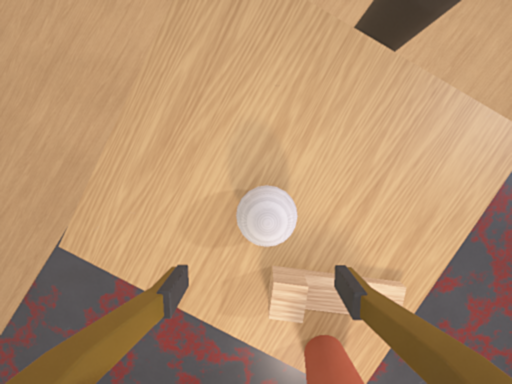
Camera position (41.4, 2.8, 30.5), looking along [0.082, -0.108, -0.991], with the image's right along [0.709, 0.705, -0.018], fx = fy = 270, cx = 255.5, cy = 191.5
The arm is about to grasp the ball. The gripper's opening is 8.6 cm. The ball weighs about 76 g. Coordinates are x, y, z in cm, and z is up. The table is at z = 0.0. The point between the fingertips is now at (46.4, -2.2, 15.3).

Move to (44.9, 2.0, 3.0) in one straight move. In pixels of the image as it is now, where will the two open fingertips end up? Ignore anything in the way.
(237, 185) and (321, 185)

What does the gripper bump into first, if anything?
Nothing
